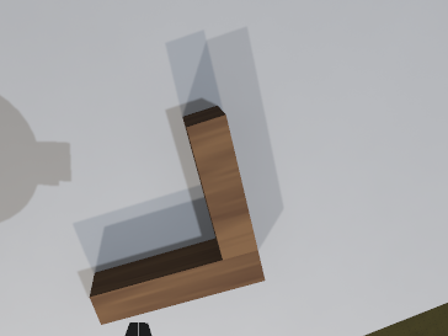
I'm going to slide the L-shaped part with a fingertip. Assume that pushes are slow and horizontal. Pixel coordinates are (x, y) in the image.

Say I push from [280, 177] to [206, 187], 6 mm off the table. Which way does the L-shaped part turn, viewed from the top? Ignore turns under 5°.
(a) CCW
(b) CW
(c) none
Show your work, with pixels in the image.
In the image, it goes mostly left.
The center of mass is at [193, 238]. Projected to the push's height, it's at [192, 231].
The push's line passes above the center of mass.
Pushing left, above the center of mass, turns it counterclockwise.
Answer: a
